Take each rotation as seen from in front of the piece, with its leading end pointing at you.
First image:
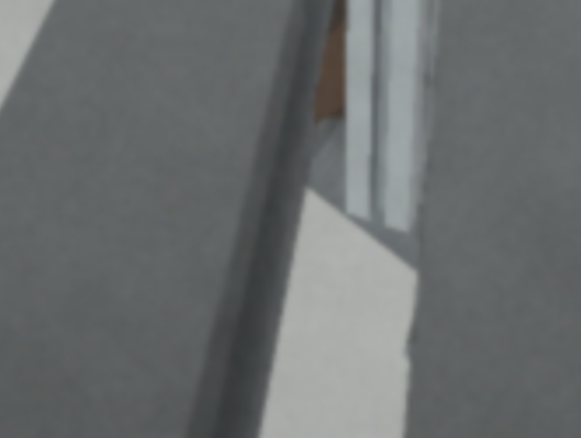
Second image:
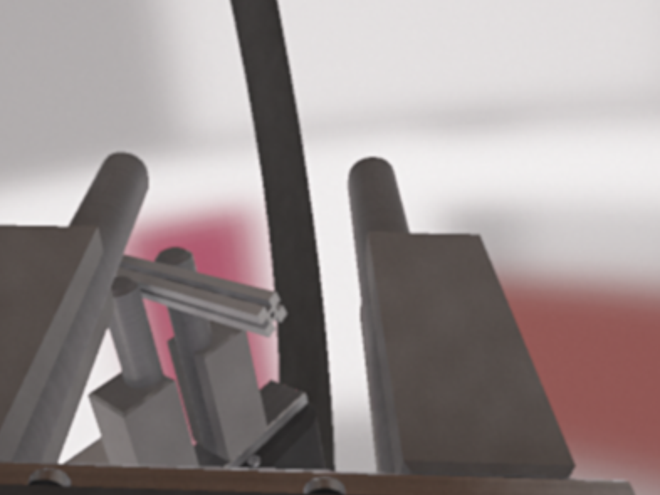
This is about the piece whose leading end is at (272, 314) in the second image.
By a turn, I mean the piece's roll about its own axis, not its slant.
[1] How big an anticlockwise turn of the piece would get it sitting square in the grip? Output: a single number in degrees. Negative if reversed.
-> -18

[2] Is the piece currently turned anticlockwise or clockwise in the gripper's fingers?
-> Anticlockwise
